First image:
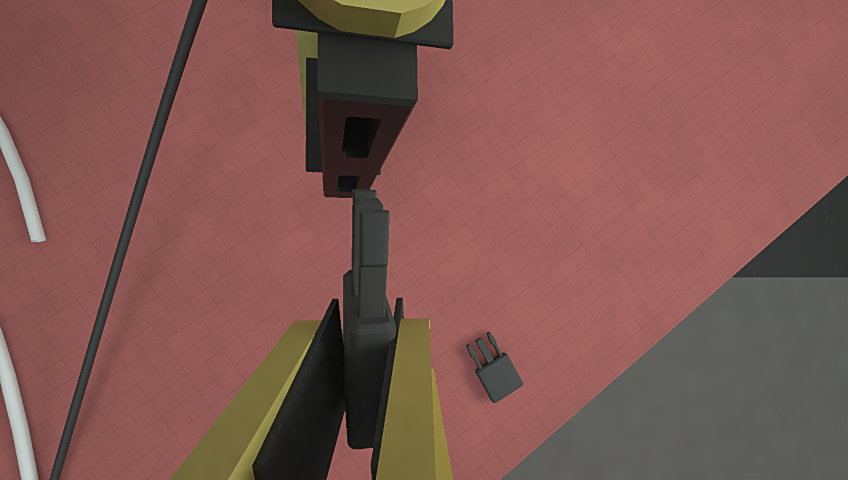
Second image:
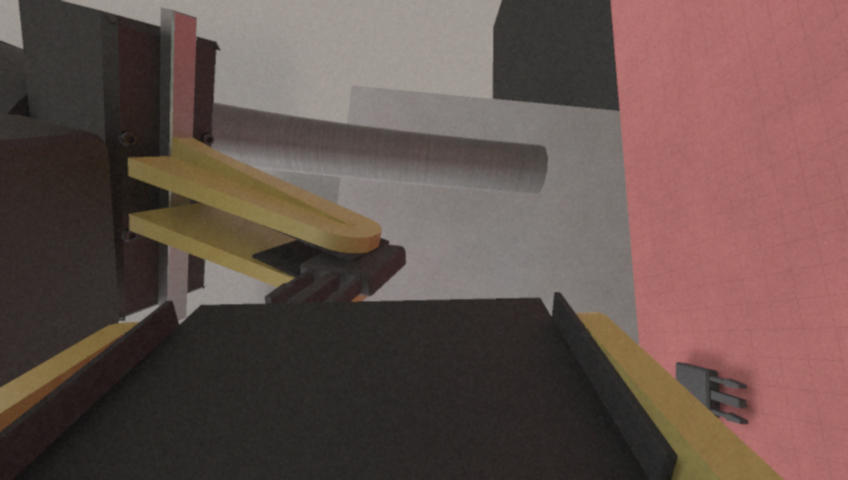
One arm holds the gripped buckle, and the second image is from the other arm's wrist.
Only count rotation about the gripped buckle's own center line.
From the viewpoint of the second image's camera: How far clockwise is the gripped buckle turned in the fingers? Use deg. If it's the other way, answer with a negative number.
-14
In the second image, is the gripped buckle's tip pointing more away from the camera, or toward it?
Toward
